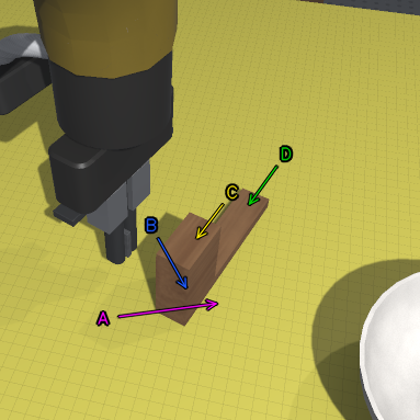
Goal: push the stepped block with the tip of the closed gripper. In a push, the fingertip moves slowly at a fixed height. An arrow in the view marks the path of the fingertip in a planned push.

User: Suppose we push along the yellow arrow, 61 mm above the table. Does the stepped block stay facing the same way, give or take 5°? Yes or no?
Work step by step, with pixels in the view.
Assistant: The push goes from (222, 204) to (197, 237).
In the view, it goes mostly down.
The center of mass is at (198, 260). Projected to the push's height, it's at (200, 233).
The push's line passes through the center of mass.
Pushing down, through the center of mass, slides it with almost no turn.
Answer: Yes
